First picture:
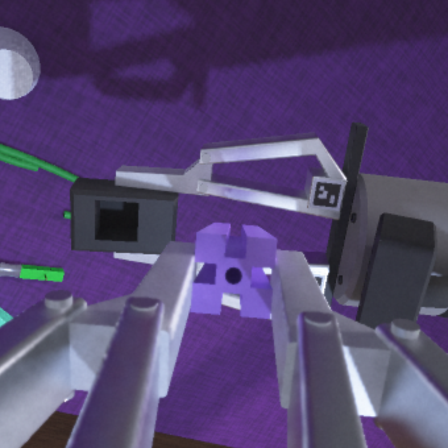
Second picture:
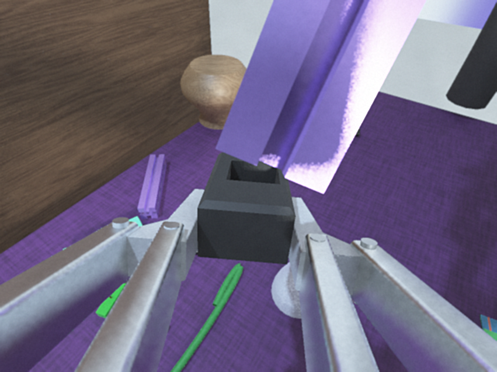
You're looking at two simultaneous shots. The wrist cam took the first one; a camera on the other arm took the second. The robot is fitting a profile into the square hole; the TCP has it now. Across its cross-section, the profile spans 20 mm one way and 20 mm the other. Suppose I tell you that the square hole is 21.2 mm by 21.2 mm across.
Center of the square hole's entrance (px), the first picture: [116, 221]
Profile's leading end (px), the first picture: [234, 245]
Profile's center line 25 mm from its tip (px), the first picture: [234, 250]
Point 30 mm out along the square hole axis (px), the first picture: [109, 245]
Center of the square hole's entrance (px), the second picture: [253, 171]
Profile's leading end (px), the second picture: [266, 159]
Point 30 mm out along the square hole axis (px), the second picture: [260, 98]
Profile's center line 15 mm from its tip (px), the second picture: [299, 87]
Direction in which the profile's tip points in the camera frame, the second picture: [-0.39, 0.88, 0.27]
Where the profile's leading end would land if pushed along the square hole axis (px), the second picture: [255, 261]
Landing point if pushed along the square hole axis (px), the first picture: [227, 225]

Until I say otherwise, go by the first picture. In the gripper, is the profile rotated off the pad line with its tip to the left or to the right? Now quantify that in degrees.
0°

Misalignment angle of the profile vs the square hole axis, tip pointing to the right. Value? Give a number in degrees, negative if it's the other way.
+7

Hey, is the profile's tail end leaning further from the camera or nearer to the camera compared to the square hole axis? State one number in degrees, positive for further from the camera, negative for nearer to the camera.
-19

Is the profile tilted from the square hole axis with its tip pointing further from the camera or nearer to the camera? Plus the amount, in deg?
19° further

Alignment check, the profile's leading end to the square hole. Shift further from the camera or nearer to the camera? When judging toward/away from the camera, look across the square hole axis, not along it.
Nearer

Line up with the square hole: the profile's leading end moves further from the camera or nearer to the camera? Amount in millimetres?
3 mm nearer
